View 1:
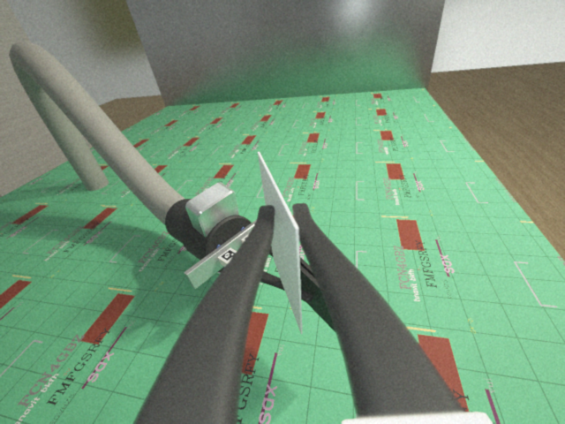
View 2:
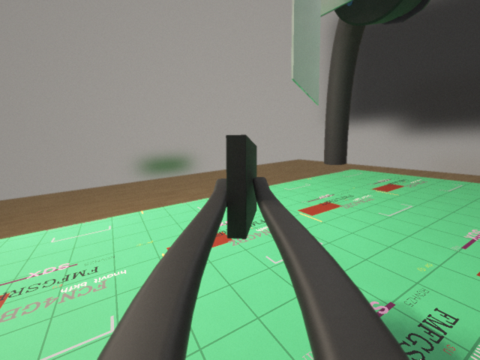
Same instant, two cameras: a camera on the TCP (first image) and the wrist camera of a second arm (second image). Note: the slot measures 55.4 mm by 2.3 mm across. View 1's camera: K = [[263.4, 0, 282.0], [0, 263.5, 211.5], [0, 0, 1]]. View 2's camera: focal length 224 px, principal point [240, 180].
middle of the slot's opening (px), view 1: [317, 279]
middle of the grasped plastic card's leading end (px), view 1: [286, 292]
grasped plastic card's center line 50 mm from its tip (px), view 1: [280, 241]
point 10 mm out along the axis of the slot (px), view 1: [318, 271]
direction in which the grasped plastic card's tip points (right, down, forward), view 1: [0.07, 0.73, 0.68]
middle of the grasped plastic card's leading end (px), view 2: [307, 94]
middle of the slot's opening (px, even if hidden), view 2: [245, 142]
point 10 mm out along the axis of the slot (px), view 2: [245, 123]
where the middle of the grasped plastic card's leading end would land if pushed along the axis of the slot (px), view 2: [306, 141]
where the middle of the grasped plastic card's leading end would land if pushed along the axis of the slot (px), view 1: [288, 310]
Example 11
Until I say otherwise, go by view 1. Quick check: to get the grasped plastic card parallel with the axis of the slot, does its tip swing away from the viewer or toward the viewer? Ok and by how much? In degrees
away, 1 deg
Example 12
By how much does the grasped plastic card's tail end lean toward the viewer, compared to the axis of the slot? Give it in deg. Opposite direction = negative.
-1
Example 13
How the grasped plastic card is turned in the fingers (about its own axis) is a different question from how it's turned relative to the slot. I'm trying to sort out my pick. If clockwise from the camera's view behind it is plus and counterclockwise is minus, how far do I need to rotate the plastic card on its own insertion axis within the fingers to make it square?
16°
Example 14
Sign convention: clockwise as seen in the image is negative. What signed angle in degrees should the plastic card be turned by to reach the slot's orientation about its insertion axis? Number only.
22
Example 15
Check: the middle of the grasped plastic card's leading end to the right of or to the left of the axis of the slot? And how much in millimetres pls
left, 21.5 mm
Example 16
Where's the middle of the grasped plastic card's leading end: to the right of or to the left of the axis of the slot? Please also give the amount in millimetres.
left, 21.5 mm
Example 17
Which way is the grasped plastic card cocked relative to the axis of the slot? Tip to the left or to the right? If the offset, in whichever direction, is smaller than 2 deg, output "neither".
neither
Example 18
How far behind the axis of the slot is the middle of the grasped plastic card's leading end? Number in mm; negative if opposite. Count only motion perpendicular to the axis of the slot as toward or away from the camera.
-25.4
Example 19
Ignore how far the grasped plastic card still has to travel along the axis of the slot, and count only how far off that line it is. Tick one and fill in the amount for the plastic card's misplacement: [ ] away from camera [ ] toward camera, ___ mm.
Toward camera, 25.4 mm
